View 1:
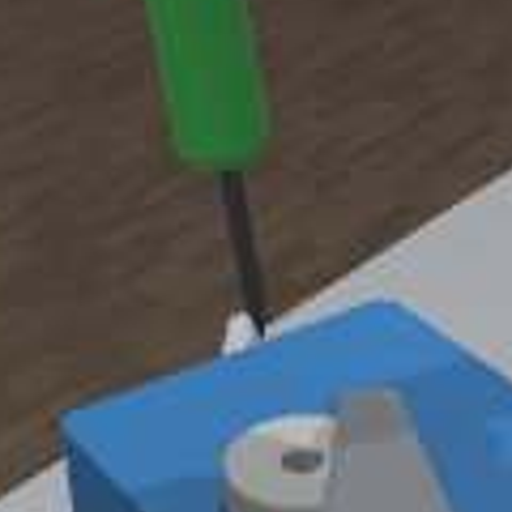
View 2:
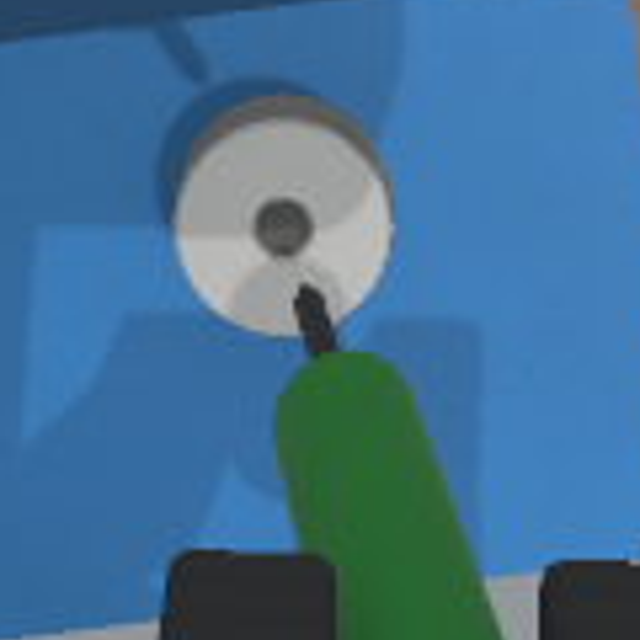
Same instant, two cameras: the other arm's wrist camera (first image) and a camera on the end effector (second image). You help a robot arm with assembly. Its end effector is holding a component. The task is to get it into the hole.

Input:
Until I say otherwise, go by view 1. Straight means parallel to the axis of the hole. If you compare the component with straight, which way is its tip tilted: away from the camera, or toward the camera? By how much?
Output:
Toward the camera, 6 degrees

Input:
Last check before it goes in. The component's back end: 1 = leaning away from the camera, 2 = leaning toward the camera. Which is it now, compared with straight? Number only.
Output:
1

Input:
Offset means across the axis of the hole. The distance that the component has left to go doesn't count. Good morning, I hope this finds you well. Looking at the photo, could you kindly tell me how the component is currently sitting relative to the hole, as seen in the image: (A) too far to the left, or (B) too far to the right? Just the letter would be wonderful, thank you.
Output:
A

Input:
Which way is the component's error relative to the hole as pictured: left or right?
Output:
Left

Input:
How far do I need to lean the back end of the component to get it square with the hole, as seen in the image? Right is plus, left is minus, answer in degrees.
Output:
7°

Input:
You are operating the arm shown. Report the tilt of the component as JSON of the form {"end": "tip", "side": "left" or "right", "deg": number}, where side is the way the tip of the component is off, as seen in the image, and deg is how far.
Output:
{"end": "tip", "side": "right", "deg": 7}

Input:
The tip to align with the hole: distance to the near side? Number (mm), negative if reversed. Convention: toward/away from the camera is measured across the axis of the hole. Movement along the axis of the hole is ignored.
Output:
+0.7

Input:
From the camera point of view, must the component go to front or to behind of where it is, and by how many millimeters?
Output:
To front, 0.7 mm
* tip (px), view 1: (262, 338)
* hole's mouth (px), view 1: (302, 458)
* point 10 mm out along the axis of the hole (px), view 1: (299, 381)
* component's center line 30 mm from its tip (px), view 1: (209, 68)
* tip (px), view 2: (303, 284)
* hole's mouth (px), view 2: (282, 229)
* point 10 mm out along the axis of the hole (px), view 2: (277, 291)
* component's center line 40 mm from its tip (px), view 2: (390, 578)
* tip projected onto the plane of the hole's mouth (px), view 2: (308, 192)
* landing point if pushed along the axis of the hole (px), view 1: (269, 456)

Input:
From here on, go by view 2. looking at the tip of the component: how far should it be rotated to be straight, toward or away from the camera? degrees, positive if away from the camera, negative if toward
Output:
-5°
